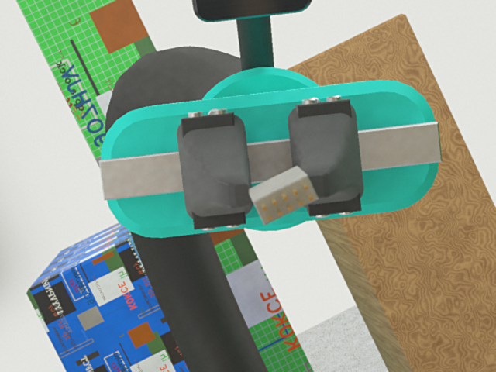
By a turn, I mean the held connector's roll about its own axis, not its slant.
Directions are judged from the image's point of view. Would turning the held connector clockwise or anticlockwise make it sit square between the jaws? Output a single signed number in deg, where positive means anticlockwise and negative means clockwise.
-19
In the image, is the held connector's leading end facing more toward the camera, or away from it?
Toward
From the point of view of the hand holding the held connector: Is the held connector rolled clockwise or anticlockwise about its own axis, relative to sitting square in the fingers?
Clockwise
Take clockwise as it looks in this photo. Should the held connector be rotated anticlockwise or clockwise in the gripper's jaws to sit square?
Clockwise
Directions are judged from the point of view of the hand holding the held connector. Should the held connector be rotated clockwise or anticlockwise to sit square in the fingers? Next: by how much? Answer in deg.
Anticlockwise, 19°
